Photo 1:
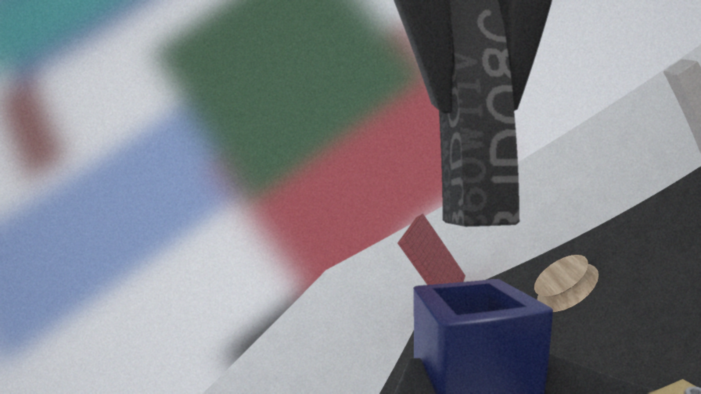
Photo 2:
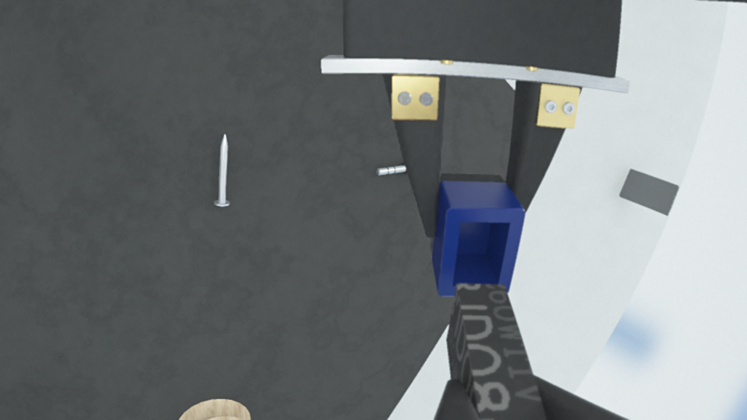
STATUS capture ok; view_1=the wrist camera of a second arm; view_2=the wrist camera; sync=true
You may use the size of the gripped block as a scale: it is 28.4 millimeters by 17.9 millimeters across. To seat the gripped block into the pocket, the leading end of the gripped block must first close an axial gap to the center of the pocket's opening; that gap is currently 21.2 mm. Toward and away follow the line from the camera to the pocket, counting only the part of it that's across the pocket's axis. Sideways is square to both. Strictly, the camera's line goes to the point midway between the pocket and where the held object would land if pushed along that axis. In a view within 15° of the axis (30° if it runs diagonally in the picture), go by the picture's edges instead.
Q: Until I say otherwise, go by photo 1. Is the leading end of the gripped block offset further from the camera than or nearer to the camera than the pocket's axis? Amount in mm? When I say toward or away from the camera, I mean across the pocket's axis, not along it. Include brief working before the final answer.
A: Photo 1: tip at (477, 224), pocket at (475, 297)
Photo 2: tip at (474, 312), pocket at (480, 255)
Let g be the gap along the axis, d the offset away from photo 1's camera, and s the offset to the right in photo 1
s ≈ 1.0 mm
In photo 1 it looks 23.9 mm out along the axis: 0.96 g + 0.26 d = 23.9
In photo 2 it looks -9.6 mm across the axis (right is positive): -0.69 d - 0.72 s = -9.6
Solving: g = 21.4 mm, d = 12.9 mm
Answer: 12.9 mm further

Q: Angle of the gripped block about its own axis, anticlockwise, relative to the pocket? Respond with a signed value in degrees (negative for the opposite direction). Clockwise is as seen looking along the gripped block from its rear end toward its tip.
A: -1

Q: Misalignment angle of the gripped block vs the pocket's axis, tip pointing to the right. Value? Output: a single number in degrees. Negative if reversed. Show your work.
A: Tip at (477, 224)
50 mm back along its center line: (470, 76)
If it were straight, that would be at (467, 75)
The difference has a component of 2.8 px to the right
At about 2.88 px/mm, that's 2.8 / 2.88 = 1.0 mm
Its rear end leans asin(1.0 / 50) = 1° that way, so its tip points to the left
Answer: -1

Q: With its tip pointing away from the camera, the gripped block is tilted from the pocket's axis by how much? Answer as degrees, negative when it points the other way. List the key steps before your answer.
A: Tip at (477, 224)
50 mm back along its center line: (470, 76)
If it were straight, that would be at (467, 75)
The difference has a component of 1.1 px further from the camera
At about 0.87 px/mm, that's 1.1 / 0.87 = 1.3 mm
Its rear end leans asin(1.3 / 50) = 1° that way, so its tip points nearer to the camera
Answer: -1

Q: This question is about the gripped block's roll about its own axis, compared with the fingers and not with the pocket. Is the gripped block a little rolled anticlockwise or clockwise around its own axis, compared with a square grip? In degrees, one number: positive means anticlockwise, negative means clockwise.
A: -1
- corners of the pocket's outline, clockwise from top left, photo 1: (432, 288), (488, 283), (527, 306), (456, 315)
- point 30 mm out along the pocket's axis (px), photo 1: (473, 197)
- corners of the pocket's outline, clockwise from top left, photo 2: (460, 221), (510, 222), (498, 285), (452, 286)
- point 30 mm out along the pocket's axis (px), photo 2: (497, 302)
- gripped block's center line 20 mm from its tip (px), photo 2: (482, 350)
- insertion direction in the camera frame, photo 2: [0.03, -0.45, 0.89]
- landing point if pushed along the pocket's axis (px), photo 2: (465, 279)
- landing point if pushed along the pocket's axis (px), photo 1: (478, 286)

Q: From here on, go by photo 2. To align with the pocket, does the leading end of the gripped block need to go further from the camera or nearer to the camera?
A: nearer

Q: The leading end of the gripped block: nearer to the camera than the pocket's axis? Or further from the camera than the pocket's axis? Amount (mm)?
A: 9.1 mm further
